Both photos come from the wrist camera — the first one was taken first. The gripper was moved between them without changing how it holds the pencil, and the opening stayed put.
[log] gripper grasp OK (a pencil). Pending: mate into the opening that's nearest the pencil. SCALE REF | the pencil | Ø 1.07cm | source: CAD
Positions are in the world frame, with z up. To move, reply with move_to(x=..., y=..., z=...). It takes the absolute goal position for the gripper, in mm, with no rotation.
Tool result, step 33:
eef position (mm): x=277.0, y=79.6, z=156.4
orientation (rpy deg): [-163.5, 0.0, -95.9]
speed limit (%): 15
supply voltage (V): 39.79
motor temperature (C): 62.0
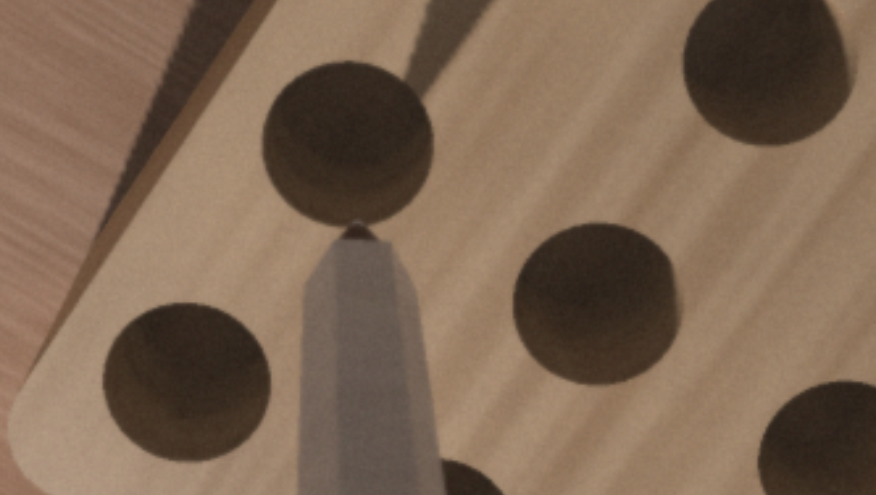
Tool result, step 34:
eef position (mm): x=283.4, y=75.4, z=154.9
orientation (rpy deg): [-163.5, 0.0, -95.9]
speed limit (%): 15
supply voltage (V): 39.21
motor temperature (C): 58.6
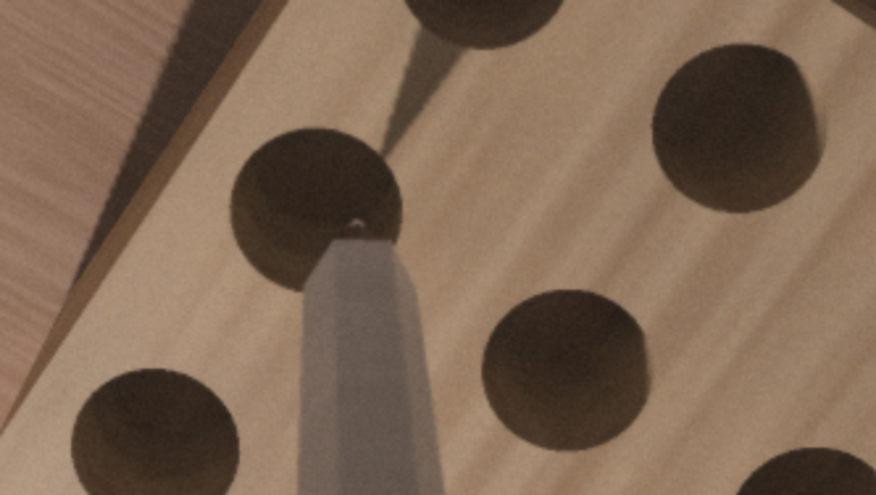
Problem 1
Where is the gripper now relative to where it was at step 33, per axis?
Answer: x=6.4, y=-4.2, z=-1.5

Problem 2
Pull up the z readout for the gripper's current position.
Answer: 154.9 mm

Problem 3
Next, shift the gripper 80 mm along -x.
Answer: move_to(x=203.4, y=75.4, z=154.9)
